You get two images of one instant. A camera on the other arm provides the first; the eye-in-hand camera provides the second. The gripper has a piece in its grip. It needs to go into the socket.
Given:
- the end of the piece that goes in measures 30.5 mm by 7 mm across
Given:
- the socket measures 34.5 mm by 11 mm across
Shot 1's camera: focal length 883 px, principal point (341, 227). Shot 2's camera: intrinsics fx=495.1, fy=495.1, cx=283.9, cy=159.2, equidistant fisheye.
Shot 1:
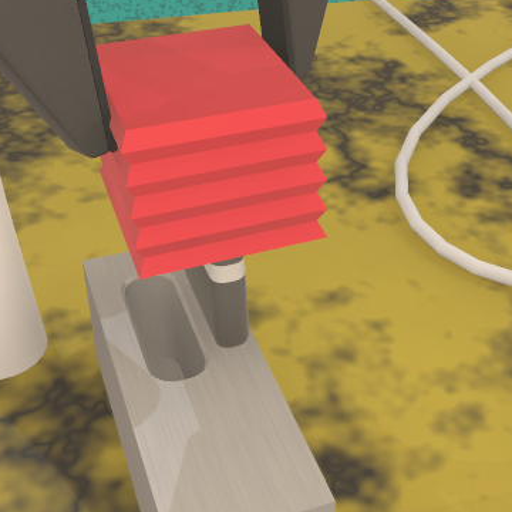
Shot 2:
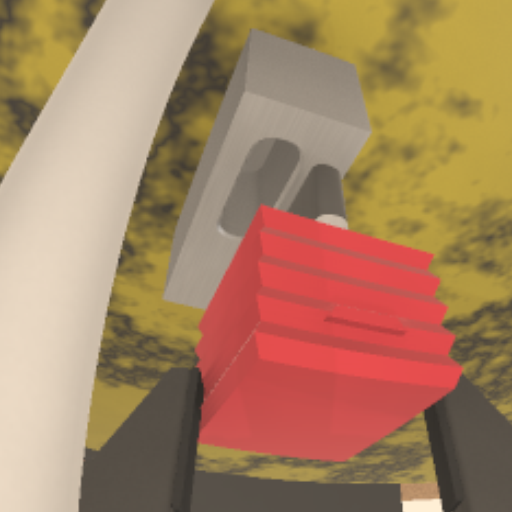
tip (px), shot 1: (216, 305)
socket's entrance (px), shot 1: (163, 322)
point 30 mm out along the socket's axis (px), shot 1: (153, 205)
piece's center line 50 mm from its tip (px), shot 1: (197, 94)
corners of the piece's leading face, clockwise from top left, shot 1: (184, 271), (212, 265), (250, 342), (219, 350)
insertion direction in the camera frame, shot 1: [-0.05, 0.81, 0.58]
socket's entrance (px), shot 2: (257, 195)
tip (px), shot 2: (303, 208)
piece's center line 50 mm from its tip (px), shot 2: (310, 399)
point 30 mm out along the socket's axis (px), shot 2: (252, 301)
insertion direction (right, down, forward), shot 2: [-0.01, -0.65, 0.76]
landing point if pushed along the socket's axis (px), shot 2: (303, 205)
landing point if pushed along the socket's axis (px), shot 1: (216, 308)
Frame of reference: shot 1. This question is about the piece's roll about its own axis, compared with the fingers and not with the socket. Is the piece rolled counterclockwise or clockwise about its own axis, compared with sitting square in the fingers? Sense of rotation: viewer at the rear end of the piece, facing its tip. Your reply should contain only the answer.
clockwise
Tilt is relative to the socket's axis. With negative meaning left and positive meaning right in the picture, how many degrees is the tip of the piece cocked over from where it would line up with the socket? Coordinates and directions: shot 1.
2°
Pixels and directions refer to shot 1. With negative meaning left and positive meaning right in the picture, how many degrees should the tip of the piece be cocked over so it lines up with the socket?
-2°
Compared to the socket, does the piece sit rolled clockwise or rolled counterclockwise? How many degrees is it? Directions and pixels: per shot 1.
clockwise, 1°
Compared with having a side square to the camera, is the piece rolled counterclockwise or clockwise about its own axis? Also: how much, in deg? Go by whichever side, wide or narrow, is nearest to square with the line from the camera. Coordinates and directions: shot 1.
counterclockwise, 13°
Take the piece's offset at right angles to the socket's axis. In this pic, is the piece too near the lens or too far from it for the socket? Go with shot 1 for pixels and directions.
Too far
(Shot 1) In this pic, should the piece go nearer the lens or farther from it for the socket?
Nearer
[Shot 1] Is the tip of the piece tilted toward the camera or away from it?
toward
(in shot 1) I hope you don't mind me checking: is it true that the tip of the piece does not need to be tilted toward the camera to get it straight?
Yes
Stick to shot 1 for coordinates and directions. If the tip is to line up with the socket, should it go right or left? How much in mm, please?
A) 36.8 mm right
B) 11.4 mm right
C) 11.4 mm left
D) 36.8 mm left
C
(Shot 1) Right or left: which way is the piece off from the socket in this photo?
It's off to the right.
